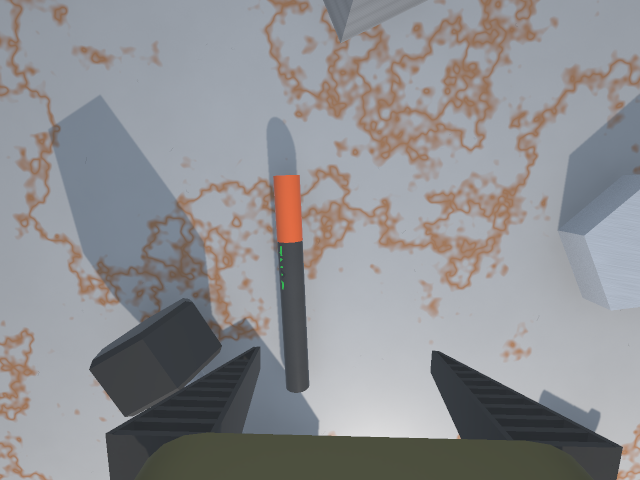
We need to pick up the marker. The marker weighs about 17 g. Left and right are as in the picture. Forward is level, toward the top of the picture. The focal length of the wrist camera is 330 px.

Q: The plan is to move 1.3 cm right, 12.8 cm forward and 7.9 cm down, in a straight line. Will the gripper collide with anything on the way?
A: No

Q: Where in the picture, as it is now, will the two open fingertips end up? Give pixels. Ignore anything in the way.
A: [301, 82] and [422, 84]

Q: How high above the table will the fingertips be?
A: 0.8 cm

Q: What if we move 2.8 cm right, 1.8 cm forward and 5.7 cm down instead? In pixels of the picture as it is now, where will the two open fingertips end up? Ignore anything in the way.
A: [326, 277] and [449, 279]

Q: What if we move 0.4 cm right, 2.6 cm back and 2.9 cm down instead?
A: [281, 373] and [418, 377]
